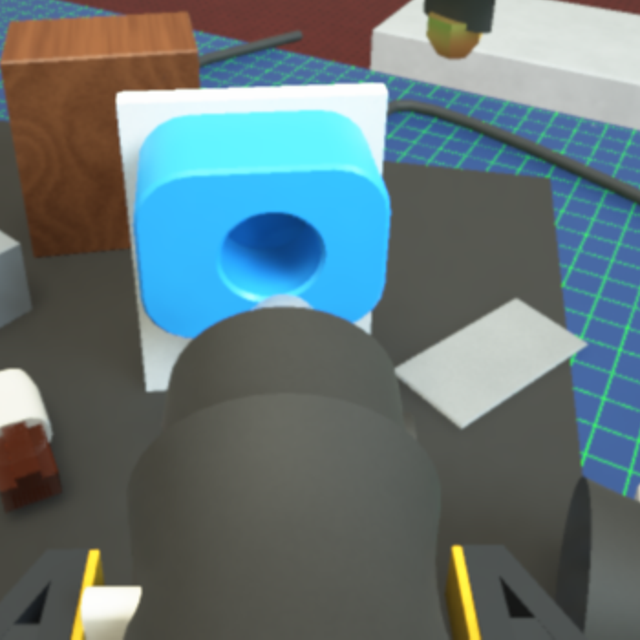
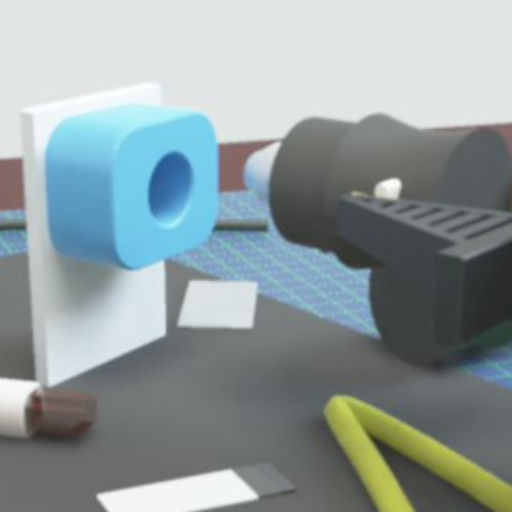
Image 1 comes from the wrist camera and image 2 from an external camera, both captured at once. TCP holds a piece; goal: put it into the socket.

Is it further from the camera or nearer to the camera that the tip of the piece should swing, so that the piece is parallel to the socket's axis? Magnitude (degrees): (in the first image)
1° nearer
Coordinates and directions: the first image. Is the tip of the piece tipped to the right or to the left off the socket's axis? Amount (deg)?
5° right
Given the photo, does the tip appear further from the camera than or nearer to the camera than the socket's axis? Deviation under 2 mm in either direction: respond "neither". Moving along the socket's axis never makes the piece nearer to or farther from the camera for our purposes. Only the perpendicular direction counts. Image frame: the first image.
Nearer
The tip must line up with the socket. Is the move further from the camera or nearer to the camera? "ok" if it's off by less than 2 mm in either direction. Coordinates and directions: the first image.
Further
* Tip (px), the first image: (282, 319)
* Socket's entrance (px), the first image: (271, 258)
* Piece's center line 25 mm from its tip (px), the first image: (283, 440)
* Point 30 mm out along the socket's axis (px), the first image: (287, 367)
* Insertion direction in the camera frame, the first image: [-0.12, -0.52, 0.85]
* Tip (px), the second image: (256, 172)
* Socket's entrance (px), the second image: (171, 189)
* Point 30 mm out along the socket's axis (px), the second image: (262, 205)
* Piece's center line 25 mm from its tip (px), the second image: (334, 186)
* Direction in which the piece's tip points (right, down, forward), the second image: [-0.78, -0.24, 0.58]
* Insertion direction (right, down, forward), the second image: [-0.83, -0.21, 0.51]
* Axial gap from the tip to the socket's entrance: 0.028 m
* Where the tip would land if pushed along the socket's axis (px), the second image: (169, 158)
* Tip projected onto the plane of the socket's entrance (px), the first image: (267, 220)
